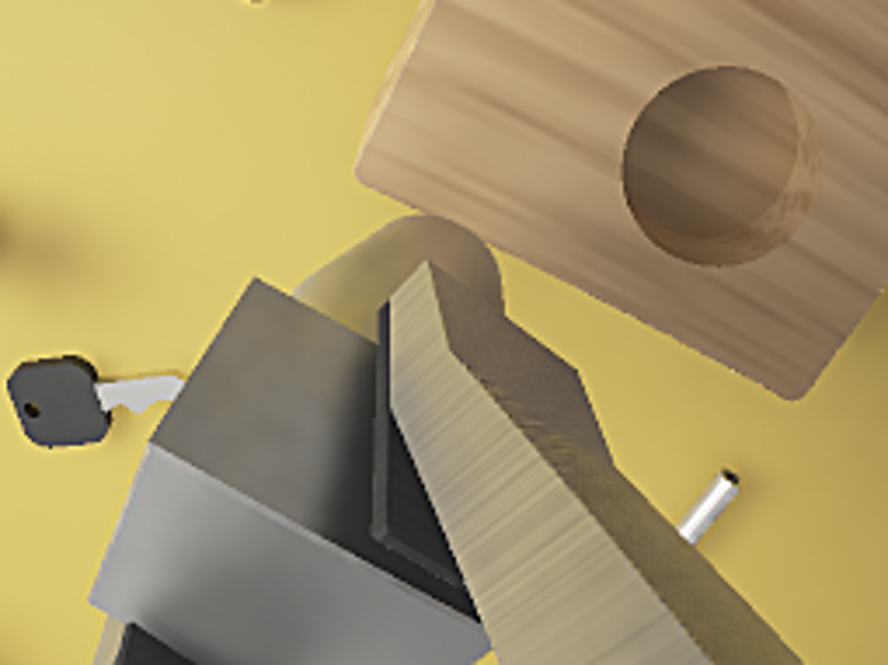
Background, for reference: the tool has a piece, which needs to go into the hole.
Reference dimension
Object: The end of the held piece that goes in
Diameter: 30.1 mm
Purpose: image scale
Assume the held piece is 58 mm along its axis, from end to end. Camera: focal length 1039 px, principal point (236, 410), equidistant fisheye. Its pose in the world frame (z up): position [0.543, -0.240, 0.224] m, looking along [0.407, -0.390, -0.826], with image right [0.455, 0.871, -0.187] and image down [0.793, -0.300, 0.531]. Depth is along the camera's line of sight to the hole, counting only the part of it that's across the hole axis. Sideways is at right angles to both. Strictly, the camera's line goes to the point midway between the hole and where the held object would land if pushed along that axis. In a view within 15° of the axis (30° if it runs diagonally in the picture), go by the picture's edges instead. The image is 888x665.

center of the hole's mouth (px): (724, 170)
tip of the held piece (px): (434, 271)
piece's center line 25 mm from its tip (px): (375, 398)
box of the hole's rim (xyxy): [622, 67, 822, 266]
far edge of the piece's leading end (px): (459, 324)
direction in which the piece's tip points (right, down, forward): [0.41, -0.69, 0.60]
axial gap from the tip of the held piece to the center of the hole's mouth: 22 mm
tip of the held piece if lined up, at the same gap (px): (762, 225)
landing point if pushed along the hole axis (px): (436, 211)
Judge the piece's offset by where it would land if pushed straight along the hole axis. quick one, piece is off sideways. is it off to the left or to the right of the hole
to the left
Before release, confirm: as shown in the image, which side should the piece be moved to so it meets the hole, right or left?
Right
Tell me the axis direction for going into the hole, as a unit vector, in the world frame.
[0.00, 0.00, -1.00]
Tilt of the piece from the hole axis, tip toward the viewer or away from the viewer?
toward
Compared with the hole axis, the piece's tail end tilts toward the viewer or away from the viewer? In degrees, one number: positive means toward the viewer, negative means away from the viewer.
-8.3
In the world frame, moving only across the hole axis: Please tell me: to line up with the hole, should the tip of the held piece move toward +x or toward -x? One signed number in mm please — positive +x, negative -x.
+9
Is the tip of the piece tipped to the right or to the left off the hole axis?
right
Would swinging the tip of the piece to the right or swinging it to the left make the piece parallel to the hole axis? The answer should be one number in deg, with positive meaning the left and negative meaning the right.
+18.8
